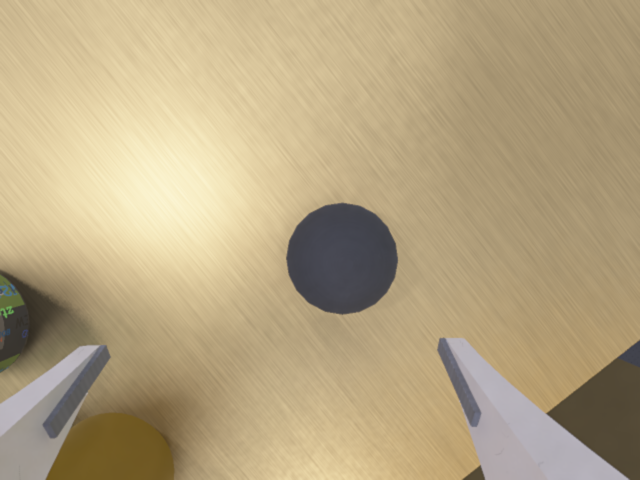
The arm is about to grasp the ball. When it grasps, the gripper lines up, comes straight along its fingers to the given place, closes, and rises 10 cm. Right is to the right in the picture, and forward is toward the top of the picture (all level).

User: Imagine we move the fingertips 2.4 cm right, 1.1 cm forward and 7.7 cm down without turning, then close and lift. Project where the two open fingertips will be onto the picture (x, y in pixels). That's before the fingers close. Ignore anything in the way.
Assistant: (254, 268) and (429, 265)

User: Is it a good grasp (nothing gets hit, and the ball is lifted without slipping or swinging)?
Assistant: Yes.
